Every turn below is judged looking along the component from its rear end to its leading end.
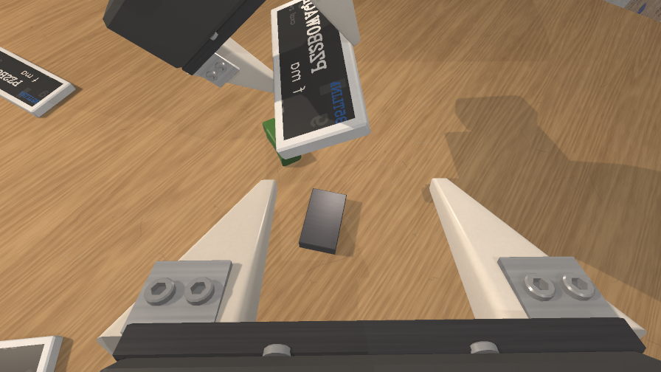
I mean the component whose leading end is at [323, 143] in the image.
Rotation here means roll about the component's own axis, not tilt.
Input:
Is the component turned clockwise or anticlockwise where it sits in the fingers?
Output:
anticlockwise
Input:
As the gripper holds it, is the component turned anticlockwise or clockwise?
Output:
anticlockwise
